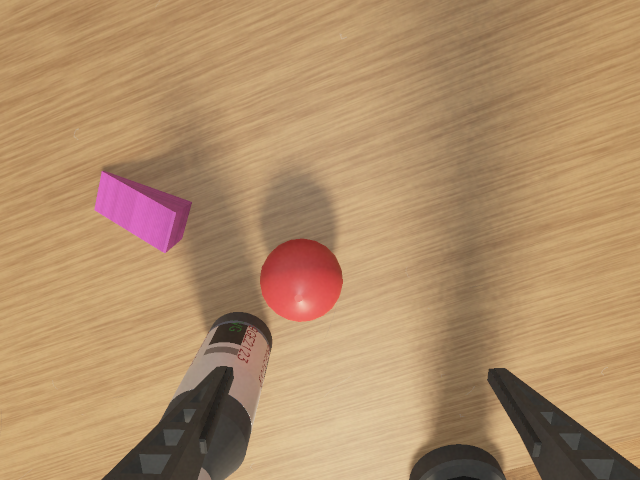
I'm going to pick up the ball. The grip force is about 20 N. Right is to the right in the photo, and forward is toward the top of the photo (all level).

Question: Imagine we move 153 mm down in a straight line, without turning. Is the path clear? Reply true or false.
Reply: true
